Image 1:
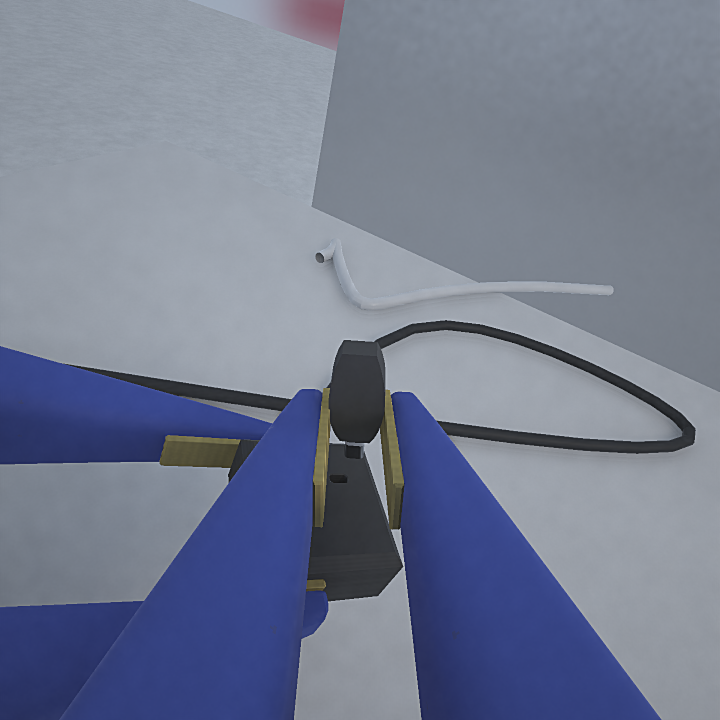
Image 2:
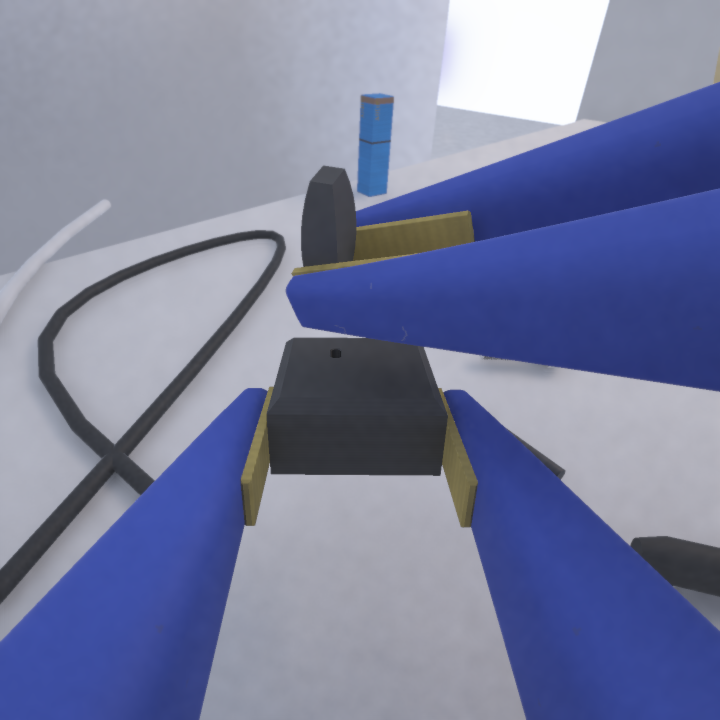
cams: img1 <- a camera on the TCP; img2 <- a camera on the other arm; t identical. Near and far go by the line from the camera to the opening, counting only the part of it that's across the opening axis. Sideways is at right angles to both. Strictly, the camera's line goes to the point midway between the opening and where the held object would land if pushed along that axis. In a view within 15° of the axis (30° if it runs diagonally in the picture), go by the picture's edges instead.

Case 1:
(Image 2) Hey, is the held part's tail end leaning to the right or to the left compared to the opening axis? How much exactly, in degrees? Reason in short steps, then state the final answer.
Leading end at [332, 319]
30 mm back along its center line: [327, 184]
If it were straight, that would be at [331, 167]
The difference has a component of 3.6 px to the left
At about 5.66 px/mm, that's 3.6 / 5.66 = 0.6 mm
Its tail end leans asin(0.6 / 30) = 1° that way, so its leading end points to the right
So: 1° left
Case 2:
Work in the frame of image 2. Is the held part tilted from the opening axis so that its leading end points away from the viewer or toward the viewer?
Away
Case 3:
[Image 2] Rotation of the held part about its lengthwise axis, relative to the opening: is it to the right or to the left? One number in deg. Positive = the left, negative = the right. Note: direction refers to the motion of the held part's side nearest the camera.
19
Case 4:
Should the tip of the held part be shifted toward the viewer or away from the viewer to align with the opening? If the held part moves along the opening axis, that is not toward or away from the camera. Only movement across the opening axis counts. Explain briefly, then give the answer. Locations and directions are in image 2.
Image 2: leading end at [332, 319], opening at [336, 353]
Image 1: leading end at [353, 455], opening at [338, 478]
Let g be the gap along the axis, d the offset away from image 2's camera, and s the offset to the right in image 2
s ≈ -0.8 mm
In image 2 it looks 7.3 mm out along the axis: 0.9 g + 0.43 d = 7.3
In image 1 it looks 0.3 mm across the axis (right is positive): 0.77 d + 0.64 s = 0.3
Solving: g = 7.6 mm, d = 1.1 mm
So: Toward
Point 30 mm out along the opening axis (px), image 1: [392, 386]
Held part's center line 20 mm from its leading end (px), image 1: [357, 393]
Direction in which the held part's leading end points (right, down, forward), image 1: [-0.02, 0.74, 0.67]
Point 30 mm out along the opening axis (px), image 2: [336, 210]
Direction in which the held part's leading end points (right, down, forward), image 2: [0.00, 0.69, 0.72]
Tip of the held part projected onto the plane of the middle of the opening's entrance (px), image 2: [332, 350]
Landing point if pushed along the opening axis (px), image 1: [342, 475]
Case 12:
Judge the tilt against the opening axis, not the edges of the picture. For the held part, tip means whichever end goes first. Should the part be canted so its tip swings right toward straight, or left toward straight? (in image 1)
Left
